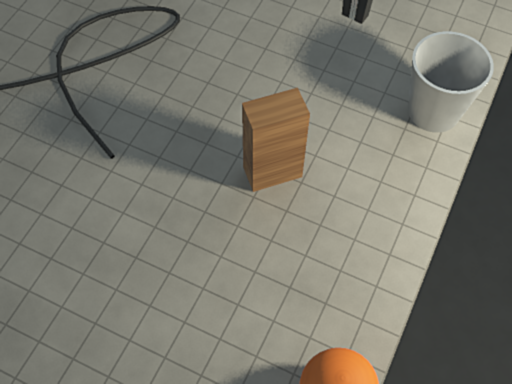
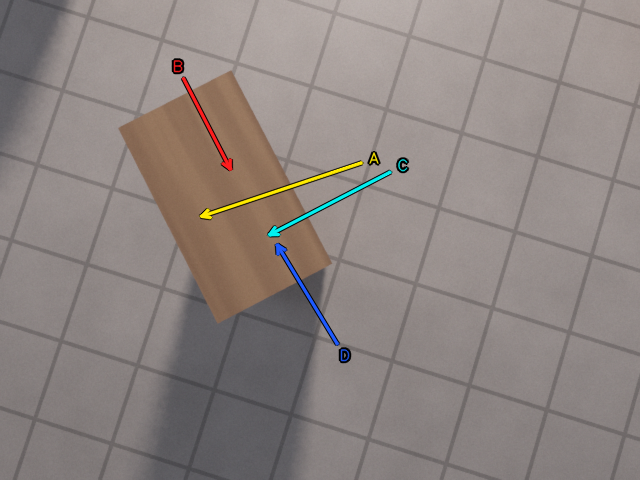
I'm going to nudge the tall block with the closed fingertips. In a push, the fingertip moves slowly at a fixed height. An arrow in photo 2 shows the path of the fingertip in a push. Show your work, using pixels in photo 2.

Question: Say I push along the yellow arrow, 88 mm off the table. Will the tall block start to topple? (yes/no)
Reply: Center of mass: [253, 216]
Path: [361, 162] to [201, 216]
The push is 88 mm up, and the edge of the base is 16 mm past the center of mass.
Tipping takes table friction over about 0.2, and most tables have more.
Answer: yes
